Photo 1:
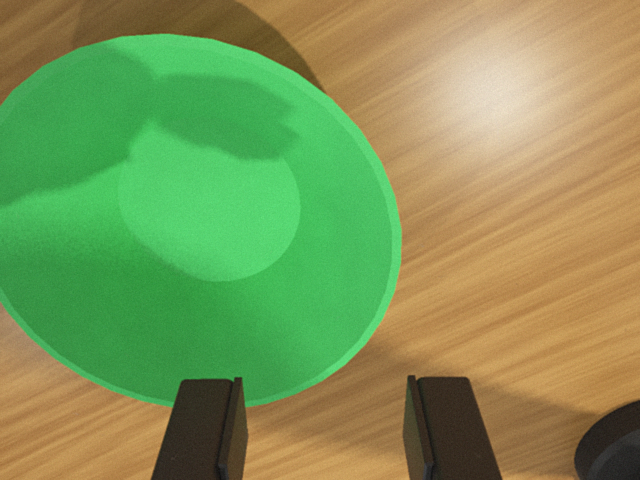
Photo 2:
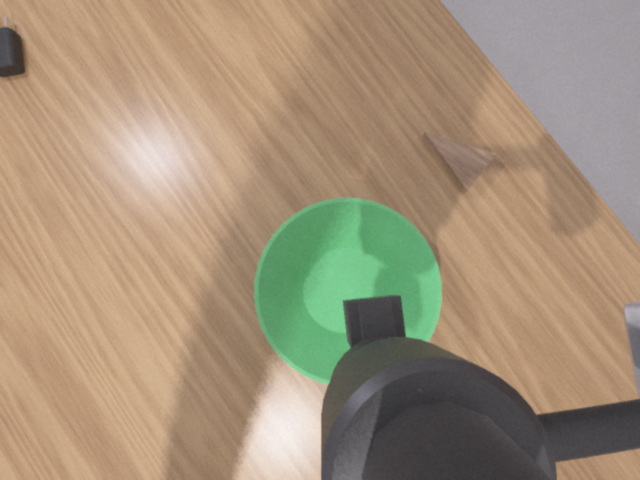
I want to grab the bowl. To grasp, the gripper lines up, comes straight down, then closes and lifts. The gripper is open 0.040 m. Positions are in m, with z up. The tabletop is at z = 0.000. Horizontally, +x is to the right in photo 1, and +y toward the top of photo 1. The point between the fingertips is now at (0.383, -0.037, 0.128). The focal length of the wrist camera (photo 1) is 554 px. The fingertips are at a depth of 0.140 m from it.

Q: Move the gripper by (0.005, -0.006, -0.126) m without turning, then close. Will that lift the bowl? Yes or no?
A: No
